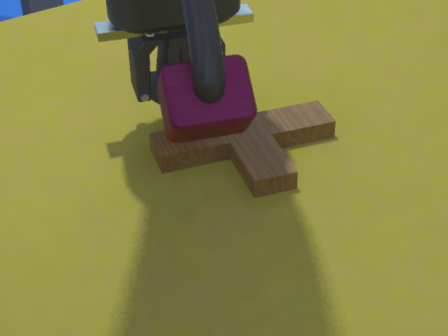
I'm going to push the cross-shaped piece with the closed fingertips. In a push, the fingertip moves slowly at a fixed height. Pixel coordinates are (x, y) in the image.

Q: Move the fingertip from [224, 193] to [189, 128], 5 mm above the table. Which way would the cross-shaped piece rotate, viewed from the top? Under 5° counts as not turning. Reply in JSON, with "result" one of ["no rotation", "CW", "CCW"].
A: {"result": "CW"}
